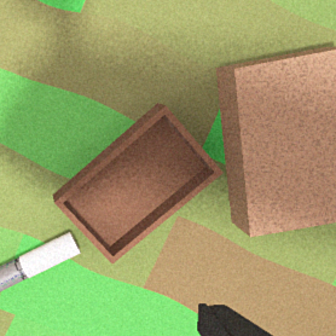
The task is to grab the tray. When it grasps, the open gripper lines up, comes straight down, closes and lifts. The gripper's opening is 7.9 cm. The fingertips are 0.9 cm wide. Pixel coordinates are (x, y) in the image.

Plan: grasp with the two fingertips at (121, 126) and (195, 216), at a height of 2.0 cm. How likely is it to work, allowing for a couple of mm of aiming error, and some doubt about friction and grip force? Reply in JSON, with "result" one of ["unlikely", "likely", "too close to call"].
{"result": "too close to call"}
